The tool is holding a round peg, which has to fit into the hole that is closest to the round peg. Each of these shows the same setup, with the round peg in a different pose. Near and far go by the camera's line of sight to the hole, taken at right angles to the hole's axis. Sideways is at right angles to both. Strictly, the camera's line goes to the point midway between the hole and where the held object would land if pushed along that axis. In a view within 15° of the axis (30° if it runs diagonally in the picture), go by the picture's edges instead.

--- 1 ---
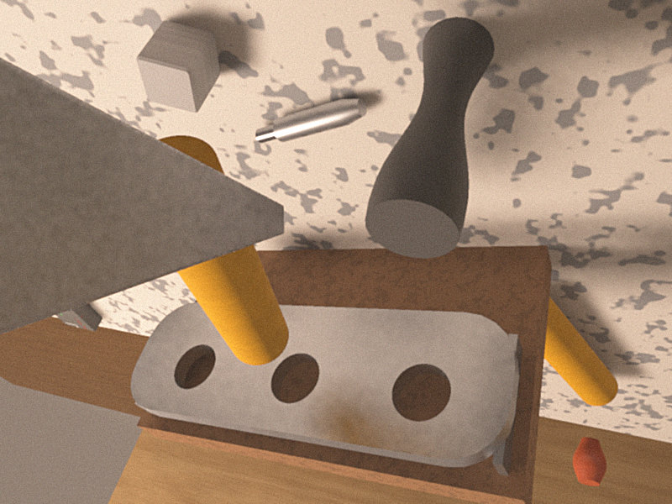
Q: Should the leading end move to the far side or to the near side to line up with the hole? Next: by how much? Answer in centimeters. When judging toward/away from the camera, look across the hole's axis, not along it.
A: 0.24 cm to the far side
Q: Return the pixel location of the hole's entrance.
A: (294, 377)
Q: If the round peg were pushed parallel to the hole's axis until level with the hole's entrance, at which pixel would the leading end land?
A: (301, 377)
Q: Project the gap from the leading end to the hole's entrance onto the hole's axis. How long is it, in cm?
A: 3.19 cm

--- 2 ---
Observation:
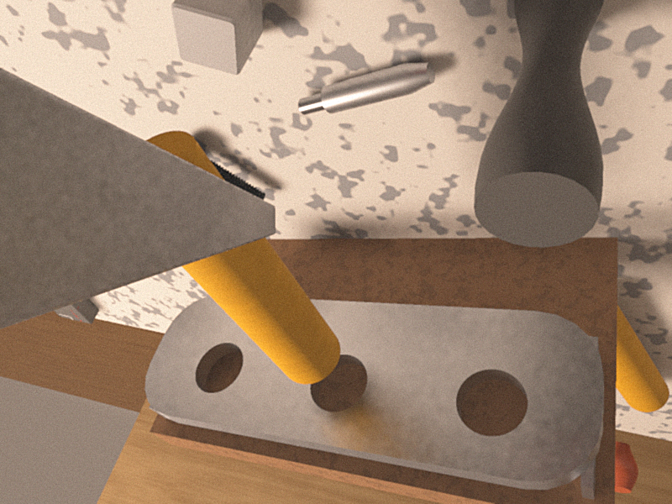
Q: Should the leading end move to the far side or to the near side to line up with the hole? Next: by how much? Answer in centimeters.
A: 0.48 cm to the near side
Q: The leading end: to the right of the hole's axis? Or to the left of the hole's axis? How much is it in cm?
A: 0.07 cm left
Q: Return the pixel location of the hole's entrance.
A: (338, 382)
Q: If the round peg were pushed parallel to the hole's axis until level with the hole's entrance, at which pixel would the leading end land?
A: (328, 374)
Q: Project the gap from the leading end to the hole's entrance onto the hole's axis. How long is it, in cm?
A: 1.48 cm

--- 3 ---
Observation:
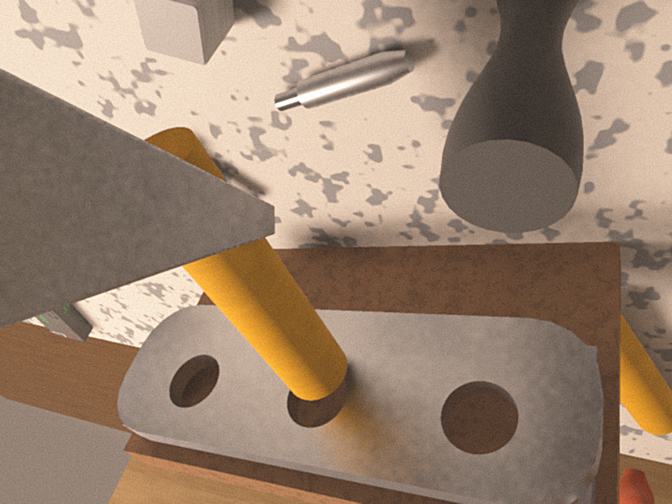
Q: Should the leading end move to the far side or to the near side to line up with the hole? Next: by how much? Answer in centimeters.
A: 0.38 cm to the near side
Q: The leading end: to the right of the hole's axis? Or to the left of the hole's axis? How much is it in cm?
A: 0.53 cm right
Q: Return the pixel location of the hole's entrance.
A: (316, 395)
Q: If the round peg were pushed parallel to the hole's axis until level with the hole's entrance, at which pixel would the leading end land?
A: (322, 376)
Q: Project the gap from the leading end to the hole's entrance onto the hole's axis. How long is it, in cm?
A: 0.40 cm

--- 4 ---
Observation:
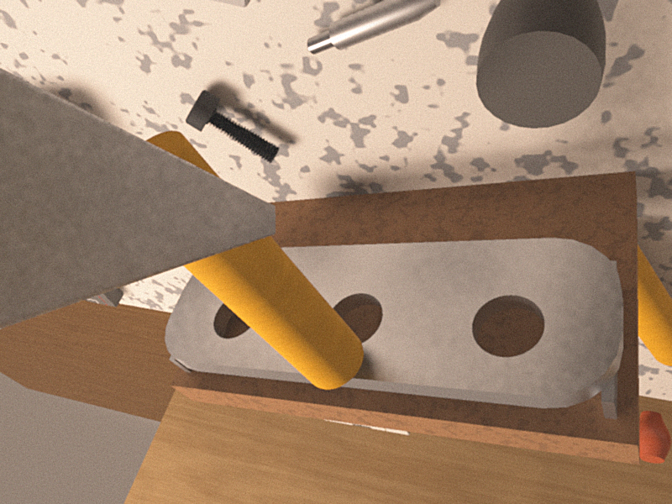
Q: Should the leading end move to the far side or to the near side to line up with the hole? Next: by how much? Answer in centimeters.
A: 1.09 cm to the far side
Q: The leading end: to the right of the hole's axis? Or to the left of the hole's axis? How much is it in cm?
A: 1.30 cm left
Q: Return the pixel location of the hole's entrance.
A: (353, 319)
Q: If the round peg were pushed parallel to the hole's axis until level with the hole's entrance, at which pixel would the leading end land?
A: (340, 365)
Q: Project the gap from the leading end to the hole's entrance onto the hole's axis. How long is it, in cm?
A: 0.46 cm

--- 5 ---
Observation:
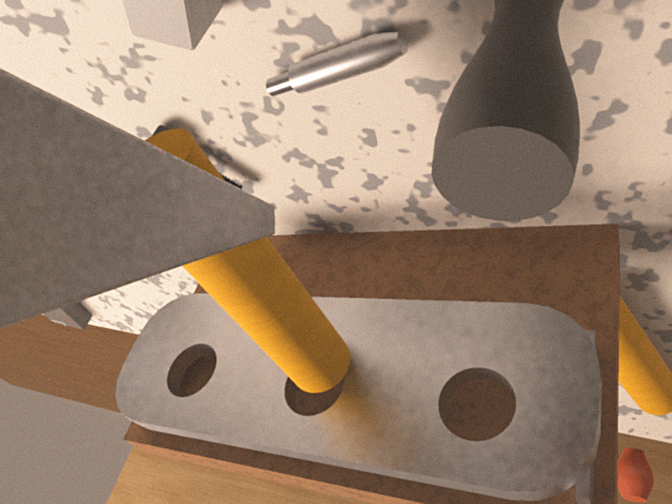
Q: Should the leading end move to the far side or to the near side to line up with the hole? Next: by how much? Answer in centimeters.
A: 0.34 cm to the near side
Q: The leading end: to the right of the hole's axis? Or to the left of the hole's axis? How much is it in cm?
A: 0.59 cm right
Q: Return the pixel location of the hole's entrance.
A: (313, 383)
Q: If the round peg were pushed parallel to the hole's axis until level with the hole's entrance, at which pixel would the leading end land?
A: (321, 363)
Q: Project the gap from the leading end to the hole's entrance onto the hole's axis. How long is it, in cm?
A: 0.04 cm

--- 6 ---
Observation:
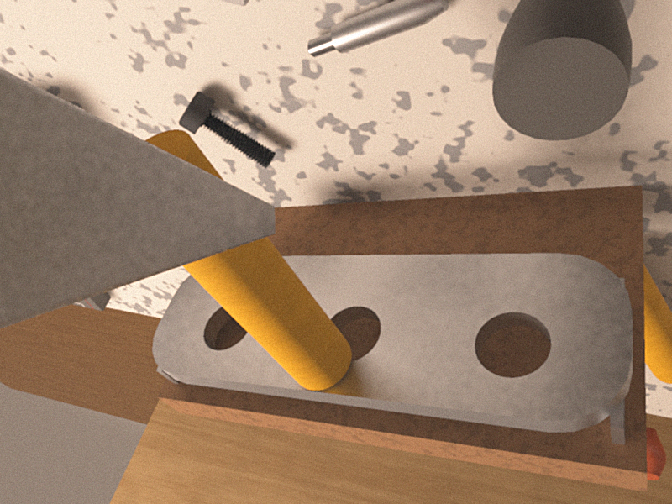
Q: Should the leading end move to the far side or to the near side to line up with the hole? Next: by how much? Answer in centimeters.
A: 0.17 cm to the far side
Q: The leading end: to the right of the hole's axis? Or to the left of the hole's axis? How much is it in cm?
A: 1.24 cm left
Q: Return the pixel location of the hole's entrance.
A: (350, 333)
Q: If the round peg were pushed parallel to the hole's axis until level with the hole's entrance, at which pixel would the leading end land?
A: (322, 361)
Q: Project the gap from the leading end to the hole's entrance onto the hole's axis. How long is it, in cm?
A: 0.08 cm

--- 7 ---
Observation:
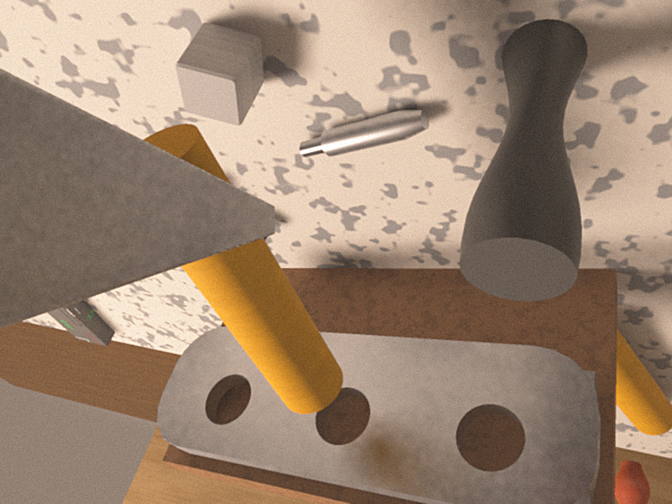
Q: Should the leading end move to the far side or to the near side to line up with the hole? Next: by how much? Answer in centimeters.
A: 0.25 cm to the far side
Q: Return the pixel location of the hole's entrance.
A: (342, 415)
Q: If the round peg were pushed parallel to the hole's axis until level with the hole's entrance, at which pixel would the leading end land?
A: (347, 419)
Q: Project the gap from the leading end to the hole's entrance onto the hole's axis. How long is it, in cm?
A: 2.79 cm

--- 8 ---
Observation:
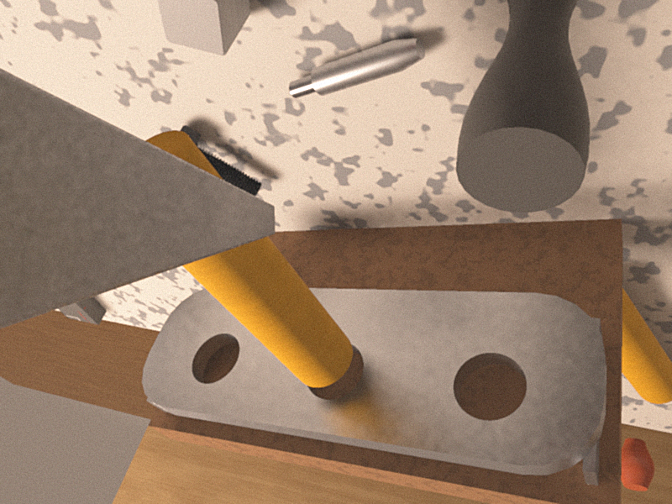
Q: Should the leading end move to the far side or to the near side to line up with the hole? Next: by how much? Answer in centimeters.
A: 0.00 cm
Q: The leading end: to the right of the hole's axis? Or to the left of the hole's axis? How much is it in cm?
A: 0.00 cm
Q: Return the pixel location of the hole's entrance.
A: (334, 369)
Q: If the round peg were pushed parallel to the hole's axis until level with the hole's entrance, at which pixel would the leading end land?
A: (334, 369)
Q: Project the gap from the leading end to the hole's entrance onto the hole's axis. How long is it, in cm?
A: 0.86 cm
